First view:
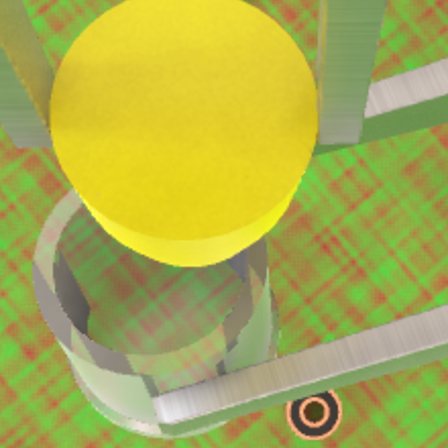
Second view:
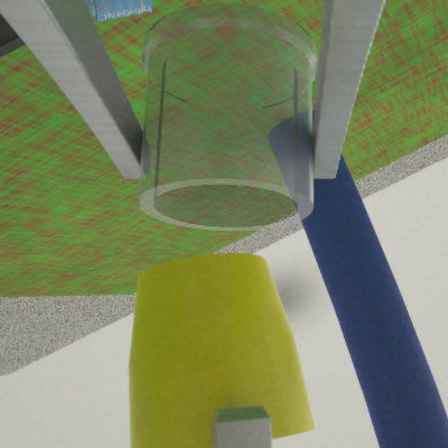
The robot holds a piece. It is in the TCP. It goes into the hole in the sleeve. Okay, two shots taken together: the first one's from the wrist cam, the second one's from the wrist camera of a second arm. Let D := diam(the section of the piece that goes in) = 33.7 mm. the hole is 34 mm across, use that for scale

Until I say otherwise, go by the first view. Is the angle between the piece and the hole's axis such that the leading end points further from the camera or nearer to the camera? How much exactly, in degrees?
further, 9.2°

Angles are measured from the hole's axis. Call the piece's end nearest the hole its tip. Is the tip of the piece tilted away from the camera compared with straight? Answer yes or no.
yes

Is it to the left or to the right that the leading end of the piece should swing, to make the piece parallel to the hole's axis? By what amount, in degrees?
right, 1.4°

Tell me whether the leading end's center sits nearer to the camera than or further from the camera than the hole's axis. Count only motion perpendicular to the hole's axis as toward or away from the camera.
further

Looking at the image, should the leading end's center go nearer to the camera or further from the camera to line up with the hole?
nearer
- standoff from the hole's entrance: 17.1 mm
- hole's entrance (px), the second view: (226, 208)
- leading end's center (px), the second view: (203, 271)
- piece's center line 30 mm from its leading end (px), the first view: (186, 122)
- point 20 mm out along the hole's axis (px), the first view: (135, 215)
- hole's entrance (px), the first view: (150, 261)
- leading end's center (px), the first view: (191, 185)
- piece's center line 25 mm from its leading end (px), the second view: (218, 392)
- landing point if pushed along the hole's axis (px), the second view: (206, 194)
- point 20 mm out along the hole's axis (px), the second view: (224, 292)
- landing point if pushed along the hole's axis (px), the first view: (199, 227)

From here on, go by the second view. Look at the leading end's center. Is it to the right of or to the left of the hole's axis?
left

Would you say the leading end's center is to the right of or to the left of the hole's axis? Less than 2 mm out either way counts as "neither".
left
